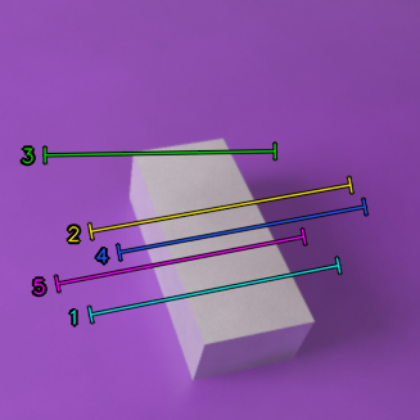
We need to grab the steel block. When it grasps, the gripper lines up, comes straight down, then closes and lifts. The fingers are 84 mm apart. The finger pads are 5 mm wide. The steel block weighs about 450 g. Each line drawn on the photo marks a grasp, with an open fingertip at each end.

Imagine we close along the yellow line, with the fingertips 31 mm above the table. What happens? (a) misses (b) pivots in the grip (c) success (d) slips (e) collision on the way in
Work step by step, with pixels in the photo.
Open fingertips: (90, 231) and (350, 185)
Way in: clear.
Between the pads: nothing. They close 7 mm short of it.
Answer: a
